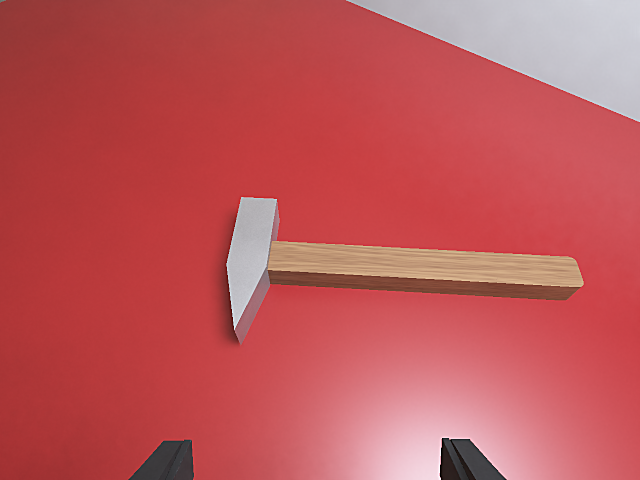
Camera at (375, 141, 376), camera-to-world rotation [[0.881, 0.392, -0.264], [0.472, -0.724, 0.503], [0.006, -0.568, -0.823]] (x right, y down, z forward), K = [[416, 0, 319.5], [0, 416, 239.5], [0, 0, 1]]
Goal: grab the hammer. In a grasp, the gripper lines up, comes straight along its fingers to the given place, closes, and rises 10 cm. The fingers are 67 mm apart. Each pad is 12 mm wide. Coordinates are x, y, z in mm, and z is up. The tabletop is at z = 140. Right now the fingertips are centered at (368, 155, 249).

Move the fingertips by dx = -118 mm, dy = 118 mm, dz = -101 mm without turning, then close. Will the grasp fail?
No.

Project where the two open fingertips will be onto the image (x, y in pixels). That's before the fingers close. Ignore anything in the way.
(199, 217) and (296, 217)

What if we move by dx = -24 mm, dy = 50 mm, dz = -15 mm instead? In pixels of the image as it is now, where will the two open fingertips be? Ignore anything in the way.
(234, 298) and (413, 298)

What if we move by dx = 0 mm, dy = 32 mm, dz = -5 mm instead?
(259, 361) and (469, 360)
